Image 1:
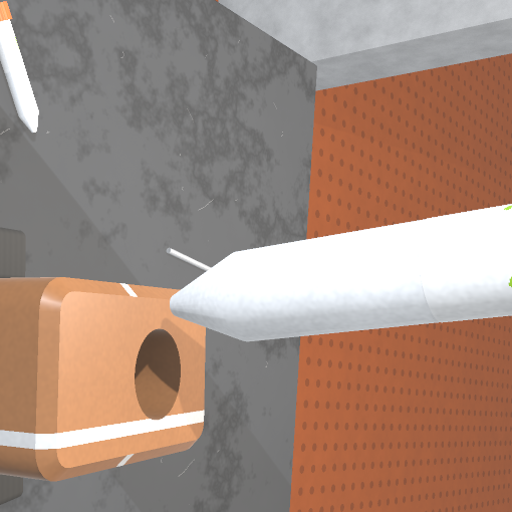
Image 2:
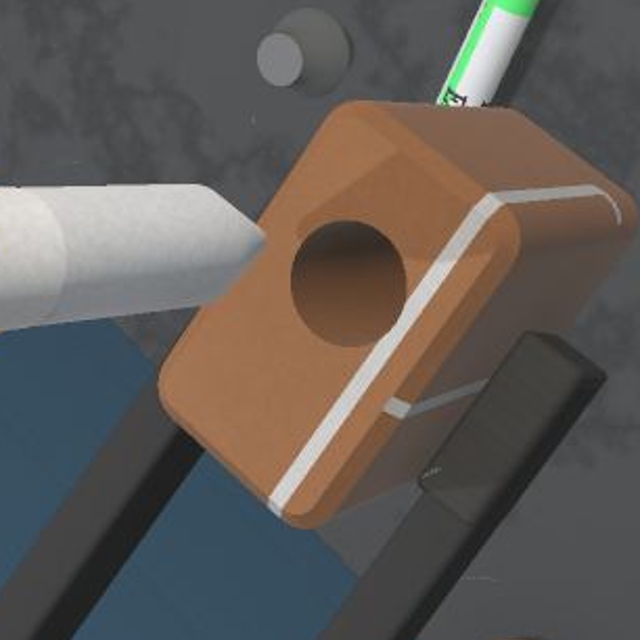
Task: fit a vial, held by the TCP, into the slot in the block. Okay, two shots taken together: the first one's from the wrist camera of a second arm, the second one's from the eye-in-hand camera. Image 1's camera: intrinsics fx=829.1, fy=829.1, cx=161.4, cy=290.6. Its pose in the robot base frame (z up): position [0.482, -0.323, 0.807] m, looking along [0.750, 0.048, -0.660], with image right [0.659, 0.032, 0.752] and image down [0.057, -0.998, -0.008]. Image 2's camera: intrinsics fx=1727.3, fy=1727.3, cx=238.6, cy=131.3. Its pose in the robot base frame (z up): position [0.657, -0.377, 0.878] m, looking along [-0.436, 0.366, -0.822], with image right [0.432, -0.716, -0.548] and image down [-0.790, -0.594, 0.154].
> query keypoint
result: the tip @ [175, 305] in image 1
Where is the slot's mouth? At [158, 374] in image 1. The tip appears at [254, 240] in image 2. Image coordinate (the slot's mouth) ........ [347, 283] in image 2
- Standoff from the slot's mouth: 3.6 mm

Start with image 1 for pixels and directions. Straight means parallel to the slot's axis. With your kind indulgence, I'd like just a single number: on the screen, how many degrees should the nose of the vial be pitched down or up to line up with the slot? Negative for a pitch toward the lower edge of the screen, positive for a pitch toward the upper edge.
+6.5°

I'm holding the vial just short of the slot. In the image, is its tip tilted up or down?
Down
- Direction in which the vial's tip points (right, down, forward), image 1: [-0.82, 0.12, 0.56]
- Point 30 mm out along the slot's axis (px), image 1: [363, 385]
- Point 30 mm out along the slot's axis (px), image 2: [209, 308]

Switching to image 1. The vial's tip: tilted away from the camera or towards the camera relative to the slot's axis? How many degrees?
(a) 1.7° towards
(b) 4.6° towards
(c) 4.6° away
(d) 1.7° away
c

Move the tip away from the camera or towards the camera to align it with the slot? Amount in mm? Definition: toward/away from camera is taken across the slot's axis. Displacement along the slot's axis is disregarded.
1.9 mm away

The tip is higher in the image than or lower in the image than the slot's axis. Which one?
Higher

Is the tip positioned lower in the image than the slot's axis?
No
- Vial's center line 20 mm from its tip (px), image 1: [305, 288]
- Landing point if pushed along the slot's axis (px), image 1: [153, 305]
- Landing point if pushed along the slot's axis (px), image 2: [269, 238]
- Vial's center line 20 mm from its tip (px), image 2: [132, 249]

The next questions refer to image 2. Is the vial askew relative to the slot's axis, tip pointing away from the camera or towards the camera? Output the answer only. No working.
Towards

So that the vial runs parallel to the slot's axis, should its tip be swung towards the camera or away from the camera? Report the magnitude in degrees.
7.8° away

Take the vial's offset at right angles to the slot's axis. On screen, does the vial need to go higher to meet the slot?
No
